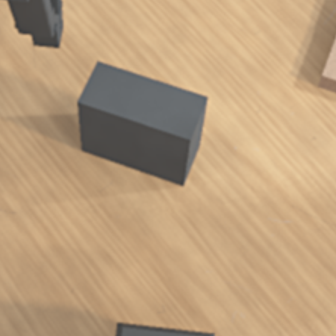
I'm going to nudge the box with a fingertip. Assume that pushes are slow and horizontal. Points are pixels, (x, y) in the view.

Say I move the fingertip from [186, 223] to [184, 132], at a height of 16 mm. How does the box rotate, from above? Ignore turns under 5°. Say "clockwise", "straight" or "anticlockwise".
anticlockwise
